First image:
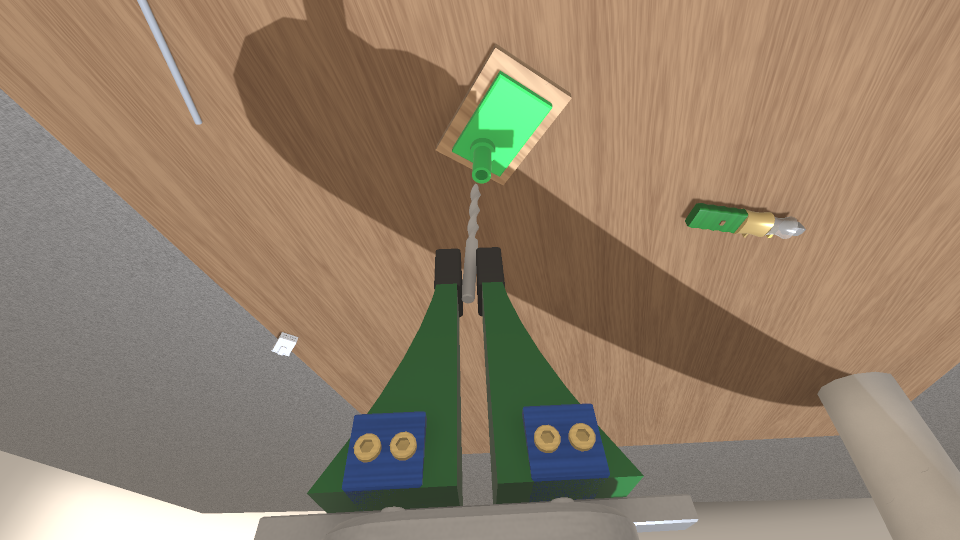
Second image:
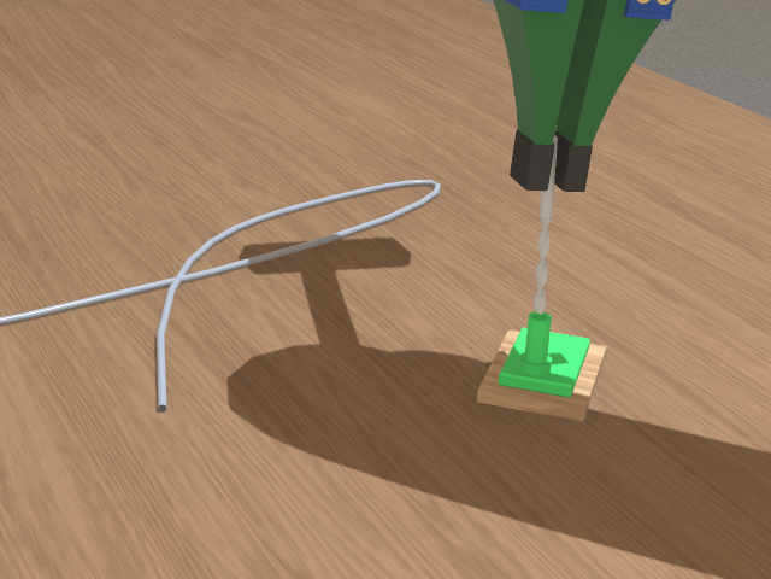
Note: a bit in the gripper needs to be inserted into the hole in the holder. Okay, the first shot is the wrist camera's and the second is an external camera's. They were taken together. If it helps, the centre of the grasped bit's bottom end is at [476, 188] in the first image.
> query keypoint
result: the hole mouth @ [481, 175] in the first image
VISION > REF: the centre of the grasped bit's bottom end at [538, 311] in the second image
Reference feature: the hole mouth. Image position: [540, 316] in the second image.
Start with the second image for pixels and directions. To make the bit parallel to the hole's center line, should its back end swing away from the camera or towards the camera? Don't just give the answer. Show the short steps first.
Leading end at [538, 311]
30 mm back along its center line: [543, 240]
If it were straight, that would be at [546, 242]
The difference has a component of 1.5 px away from the camera
At about 0.95 px/mm, that's 1.5 / 0.95 = 1.6 mm
Its back end leans asin(1.6 / 30) = 3° that way, so its leading end points towards the camera
Final answer: towards
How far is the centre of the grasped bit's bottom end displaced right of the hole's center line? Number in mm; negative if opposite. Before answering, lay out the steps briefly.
Leading end at [538, 311], hole at [540, 316]
Gap along the axis ≈ 4.2 mm
Pushed straight in, it lands at [537, 321]
Its miss has a component of 1.6 px left
Scale that way ≈ 2.5 px/mm
Offset = 1.6 / 2.5 = 0.6 mm
Final answer: -0.6
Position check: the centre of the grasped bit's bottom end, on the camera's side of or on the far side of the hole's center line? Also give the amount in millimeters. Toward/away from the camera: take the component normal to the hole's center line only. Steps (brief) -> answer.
The second image: leading end at [538, 311], hole at [540, 316]
The first image: leading end at [476, 188], hole at [481, 175]
Let g be the gap along the axis, d the offset away from the second image's camera, and s the offset to the right in the second image
s ≈ -0.6 mm
In the second image it looks 1.8 mm out along the axis: 0.91 g + 0.42 d = 1.8
In the first image it looks 6.0 mm out along the axis: 0.58 g - 0.77 d + 0.28 s = 6.0
Solving: g = 4.2 mm, d = -4.8 mm
Final answer: camera's side, 4.8 mm
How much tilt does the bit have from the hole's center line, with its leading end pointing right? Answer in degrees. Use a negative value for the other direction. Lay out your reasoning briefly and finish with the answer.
Leading end at [538, 311]
30 mm back along its center line: [543, 240]
If it were straight, that would be at [546, 242]
The difference has a component of 2.2 px left
At about 2.57 px/mm, that's 2.2 / 2.57 = 0.9 mm
Its back end leans asin(0.9 / 30) = 2° that way, so its leading end points right
Final answer: 2
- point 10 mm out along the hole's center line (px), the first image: [480, 188]
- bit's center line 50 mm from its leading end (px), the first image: [470, 258]
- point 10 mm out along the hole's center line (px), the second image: [542, 293]
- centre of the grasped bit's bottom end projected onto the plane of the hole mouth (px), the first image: [476, 182]
